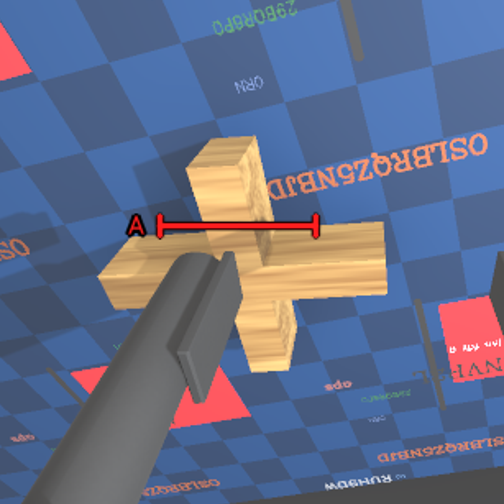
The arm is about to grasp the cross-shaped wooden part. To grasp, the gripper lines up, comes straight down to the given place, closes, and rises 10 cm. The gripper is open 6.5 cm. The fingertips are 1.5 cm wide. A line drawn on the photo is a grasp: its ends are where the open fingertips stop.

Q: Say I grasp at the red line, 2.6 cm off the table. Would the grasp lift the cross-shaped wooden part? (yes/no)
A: yes
